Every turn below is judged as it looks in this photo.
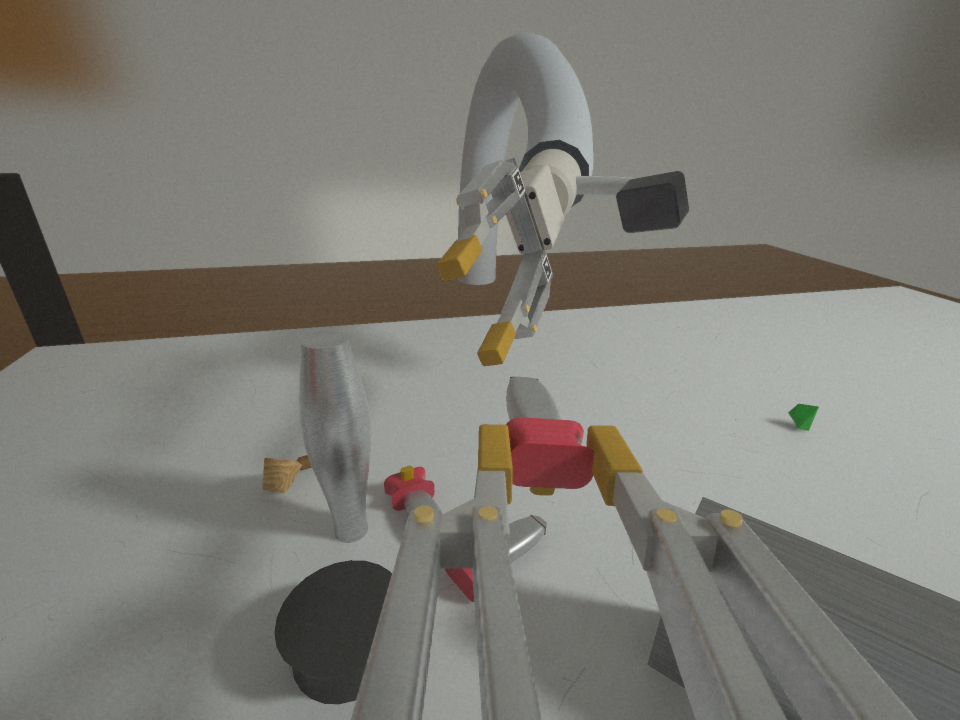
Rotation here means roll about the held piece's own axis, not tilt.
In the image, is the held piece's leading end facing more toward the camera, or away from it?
away
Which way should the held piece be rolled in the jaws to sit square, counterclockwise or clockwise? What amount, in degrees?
counterclockwise, 6 degrees
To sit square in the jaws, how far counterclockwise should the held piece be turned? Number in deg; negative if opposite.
6
